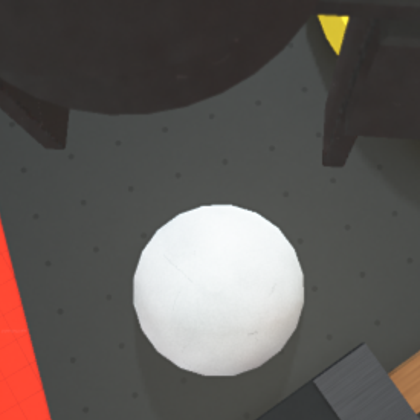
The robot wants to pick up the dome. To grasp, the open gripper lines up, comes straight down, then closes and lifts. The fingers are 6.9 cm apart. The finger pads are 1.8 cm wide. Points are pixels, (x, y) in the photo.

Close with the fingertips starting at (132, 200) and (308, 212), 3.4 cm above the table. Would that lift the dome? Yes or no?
No
